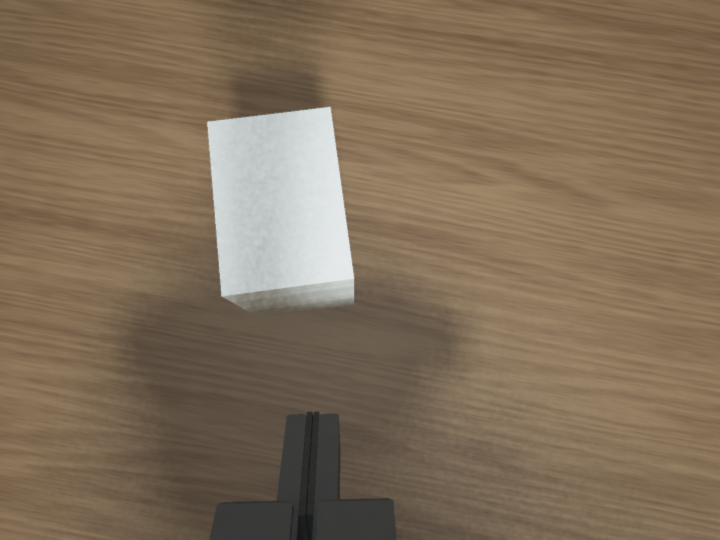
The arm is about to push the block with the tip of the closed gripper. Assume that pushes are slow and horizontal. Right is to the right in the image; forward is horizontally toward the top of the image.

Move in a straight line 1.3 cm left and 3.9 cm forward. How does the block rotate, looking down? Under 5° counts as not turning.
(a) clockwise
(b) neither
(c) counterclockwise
a

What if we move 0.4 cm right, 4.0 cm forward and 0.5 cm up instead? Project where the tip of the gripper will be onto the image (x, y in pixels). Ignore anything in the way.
(331, 263)

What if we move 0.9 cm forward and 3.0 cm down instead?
(323, 387)

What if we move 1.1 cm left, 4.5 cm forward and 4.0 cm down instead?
(293, 278)

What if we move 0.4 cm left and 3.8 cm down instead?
(311, 415)
